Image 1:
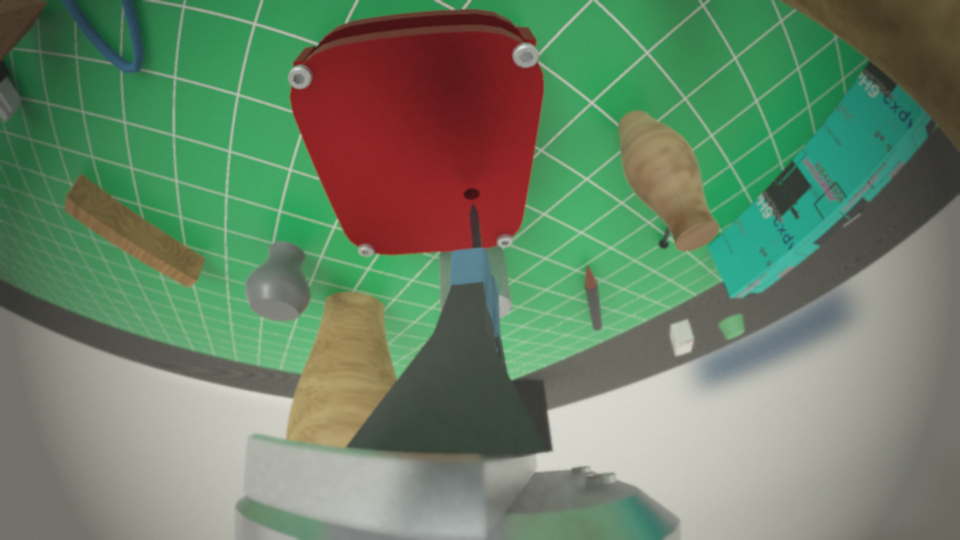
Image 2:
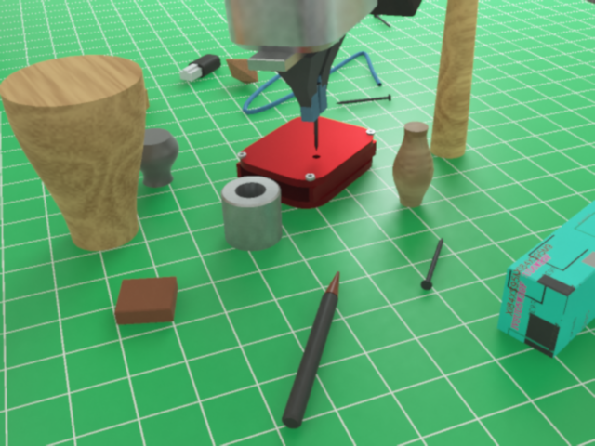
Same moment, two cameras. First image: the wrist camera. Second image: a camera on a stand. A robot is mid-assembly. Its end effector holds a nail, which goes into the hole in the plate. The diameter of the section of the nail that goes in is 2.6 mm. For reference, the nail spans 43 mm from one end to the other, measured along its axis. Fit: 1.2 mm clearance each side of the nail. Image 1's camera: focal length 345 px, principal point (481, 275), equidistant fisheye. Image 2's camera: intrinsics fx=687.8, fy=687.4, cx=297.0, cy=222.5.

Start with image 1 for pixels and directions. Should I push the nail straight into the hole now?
Yes. It's lined up and straight, so slide it straight in.
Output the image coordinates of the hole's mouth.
(471, 194)
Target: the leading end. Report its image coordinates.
(472, 203)
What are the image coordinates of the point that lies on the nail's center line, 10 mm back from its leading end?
(475, 229)
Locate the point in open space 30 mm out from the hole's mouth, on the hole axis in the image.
(480, 280)
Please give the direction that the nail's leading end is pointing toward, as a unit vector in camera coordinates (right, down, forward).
[-0.09, -0.86, 0.51]
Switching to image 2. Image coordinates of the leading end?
(316, 151)
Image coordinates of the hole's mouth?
(316, 156)
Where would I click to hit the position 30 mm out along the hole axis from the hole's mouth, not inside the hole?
(315, 110)
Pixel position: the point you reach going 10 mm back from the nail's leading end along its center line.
(316, 136)
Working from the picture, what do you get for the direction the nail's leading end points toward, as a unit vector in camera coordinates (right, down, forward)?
[0.03, 0.84, 0.55]
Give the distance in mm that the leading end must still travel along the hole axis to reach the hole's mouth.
4 mm
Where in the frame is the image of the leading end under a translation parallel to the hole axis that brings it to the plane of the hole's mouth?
(316, 156)
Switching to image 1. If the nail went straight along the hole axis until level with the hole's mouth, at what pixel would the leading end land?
(471, 194)
